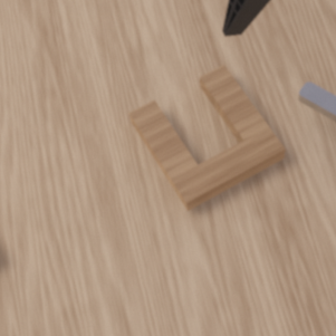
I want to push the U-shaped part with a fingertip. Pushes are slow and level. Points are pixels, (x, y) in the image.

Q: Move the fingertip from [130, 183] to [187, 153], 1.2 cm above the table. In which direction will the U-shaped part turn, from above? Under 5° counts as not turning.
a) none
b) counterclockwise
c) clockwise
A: a
